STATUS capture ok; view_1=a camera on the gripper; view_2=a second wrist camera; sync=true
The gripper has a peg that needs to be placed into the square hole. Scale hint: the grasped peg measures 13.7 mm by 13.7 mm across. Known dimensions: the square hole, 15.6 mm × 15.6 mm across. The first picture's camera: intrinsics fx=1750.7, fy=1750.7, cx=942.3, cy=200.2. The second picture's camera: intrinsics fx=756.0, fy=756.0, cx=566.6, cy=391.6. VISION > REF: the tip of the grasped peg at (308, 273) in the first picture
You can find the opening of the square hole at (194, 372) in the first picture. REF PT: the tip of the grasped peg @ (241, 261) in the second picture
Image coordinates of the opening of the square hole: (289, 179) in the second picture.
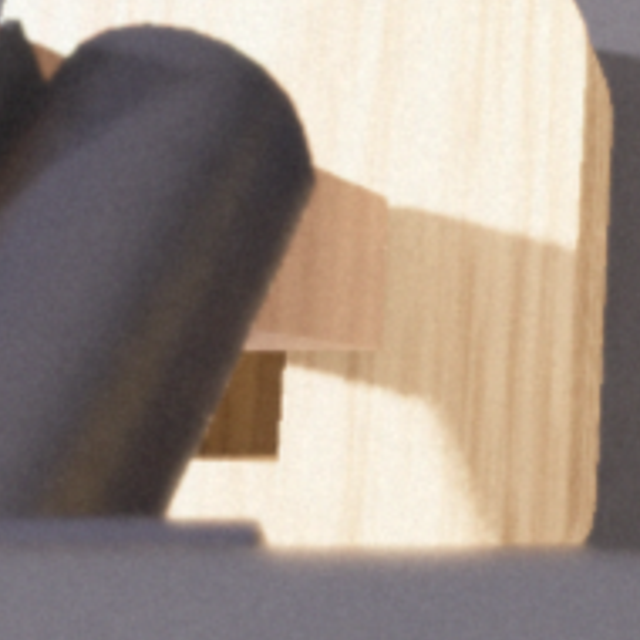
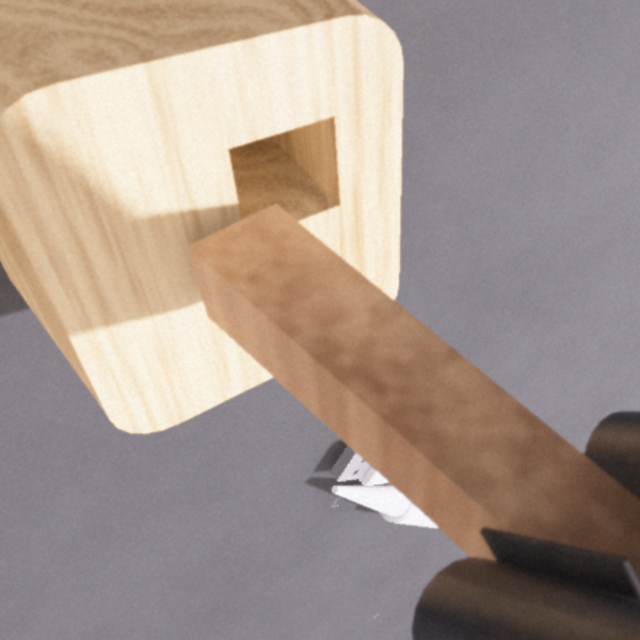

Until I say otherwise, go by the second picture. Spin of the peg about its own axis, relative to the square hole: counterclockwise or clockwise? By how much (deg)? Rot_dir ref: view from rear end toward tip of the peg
1.0° counterclockwise

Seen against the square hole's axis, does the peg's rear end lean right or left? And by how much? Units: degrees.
5.7° right

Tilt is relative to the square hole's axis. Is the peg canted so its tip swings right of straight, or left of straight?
Left

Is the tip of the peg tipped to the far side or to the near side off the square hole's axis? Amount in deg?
3.2° to the near side

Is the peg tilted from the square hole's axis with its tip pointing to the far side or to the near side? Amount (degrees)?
3.2° to the near side

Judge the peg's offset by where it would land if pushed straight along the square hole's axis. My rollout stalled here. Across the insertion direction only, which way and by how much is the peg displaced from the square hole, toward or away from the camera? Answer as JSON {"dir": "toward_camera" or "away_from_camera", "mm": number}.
{"dir": "away_from_camera", "mm": 4}

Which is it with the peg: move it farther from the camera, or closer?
Move it closer to the camera, 4 mm.

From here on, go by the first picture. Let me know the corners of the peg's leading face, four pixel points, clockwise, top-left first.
(236, 197), (388, 197), (382, 350), (227, 350)

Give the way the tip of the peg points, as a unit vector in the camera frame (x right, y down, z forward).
[0.00, 0.14, 0.99]

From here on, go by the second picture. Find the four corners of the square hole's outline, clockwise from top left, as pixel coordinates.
(227, 148), (335, 115), (340, 205), (245, 241)

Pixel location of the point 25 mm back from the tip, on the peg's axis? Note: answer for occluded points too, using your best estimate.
(361, 365)

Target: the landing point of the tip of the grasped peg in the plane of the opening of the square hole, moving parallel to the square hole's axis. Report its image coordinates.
(233, 252)

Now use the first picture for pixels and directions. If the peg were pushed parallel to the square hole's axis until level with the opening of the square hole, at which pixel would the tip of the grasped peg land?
(313, 275)
